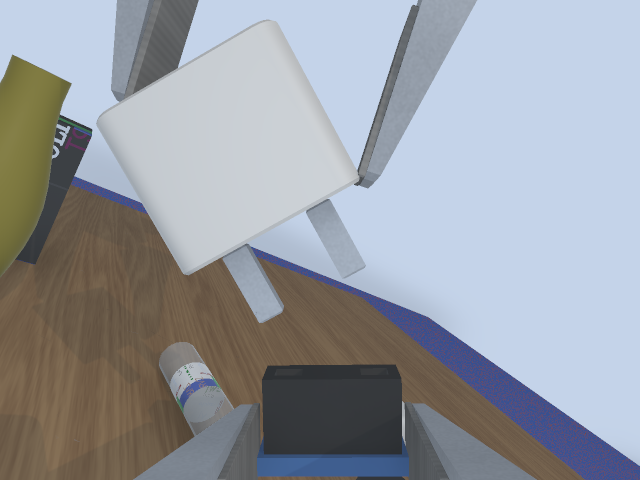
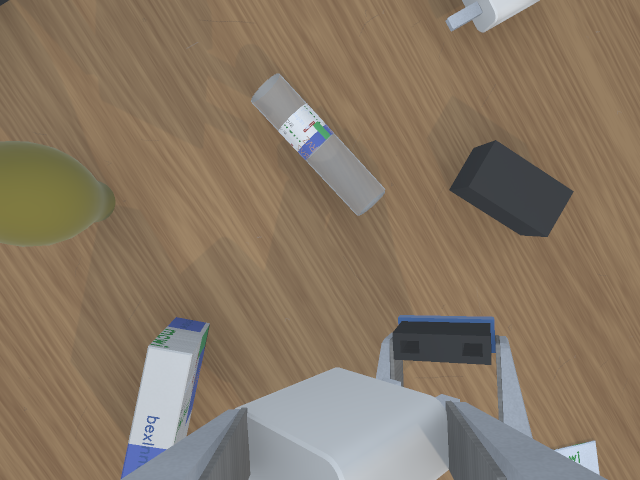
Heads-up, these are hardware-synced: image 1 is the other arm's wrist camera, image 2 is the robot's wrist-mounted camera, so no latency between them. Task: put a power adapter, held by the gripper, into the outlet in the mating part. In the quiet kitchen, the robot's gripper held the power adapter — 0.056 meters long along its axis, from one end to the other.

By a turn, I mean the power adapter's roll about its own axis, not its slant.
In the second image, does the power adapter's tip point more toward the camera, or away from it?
away

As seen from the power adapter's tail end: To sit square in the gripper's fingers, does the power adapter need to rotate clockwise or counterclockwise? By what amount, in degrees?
clockwise, 2.8°

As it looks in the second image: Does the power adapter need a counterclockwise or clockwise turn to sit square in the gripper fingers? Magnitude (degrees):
clockwise, 2.8°
